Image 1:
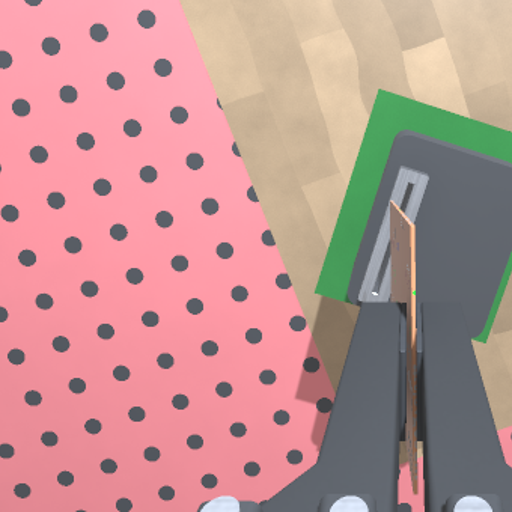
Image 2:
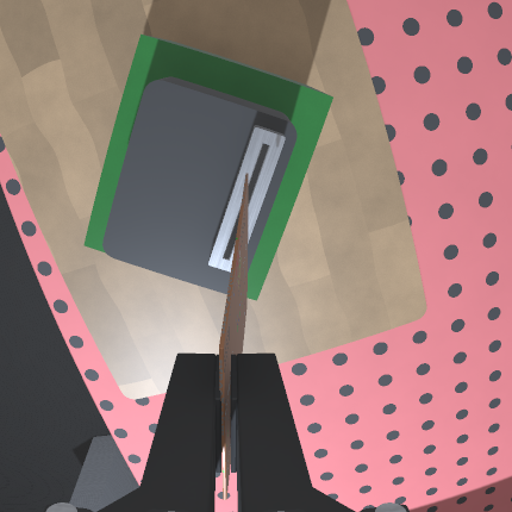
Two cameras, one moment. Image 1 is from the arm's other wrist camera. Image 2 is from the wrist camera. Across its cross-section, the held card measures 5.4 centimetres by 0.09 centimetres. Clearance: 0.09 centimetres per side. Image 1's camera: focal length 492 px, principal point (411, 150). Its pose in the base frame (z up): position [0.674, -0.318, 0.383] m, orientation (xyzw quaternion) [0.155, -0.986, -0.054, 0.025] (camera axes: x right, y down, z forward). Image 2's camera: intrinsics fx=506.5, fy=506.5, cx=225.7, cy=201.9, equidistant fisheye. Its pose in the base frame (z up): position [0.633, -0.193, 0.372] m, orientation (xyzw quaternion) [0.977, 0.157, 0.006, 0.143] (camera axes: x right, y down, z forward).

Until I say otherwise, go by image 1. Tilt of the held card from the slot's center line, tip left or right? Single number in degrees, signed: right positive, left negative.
-3
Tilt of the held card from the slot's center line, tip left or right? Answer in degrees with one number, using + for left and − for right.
3
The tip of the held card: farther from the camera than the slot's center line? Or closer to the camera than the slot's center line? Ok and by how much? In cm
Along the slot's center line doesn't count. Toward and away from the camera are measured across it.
0.1 cm closer
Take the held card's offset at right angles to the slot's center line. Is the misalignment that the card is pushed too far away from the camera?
No
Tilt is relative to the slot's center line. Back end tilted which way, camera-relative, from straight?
Toward the camera.
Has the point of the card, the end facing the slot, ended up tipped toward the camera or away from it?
Away from it
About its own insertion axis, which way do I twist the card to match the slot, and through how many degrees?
Clockwise, through 18 degrees.
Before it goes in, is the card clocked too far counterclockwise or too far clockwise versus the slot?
counterclockwise
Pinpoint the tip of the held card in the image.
(391, 271)
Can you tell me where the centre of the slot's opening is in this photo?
(392, 239)
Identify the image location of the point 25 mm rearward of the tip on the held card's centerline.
(395, 287)
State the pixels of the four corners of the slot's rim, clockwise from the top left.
(408, 182), (413, 184), (377, 294), (372, 292)
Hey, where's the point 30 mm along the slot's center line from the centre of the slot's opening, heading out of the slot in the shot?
(392, 260)
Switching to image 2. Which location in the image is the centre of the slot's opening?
(245, 203)
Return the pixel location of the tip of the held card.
(246, 243)
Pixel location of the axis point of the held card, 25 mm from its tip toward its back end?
(242, 283)
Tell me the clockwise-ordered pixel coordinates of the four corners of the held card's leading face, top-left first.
(245, 177), (248, 177), (247, 302), (244, 302)
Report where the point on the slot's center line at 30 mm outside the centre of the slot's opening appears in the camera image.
(245, 225)
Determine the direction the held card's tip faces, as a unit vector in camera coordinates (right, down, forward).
[0.09, -0.42, 0.90]
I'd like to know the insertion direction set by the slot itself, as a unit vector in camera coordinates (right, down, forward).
[0.03, -0.28, 0.96]
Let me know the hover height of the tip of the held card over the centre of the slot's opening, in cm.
4.6
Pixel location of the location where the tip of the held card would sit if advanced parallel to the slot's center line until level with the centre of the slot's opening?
(246, 206)
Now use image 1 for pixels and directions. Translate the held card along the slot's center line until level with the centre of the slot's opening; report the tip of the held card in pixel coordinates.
(392, 236)
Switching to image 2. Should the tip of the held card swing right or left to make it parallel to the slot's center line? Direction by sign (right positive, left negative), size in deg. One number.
-4
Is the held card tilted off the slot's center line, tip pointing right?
yes
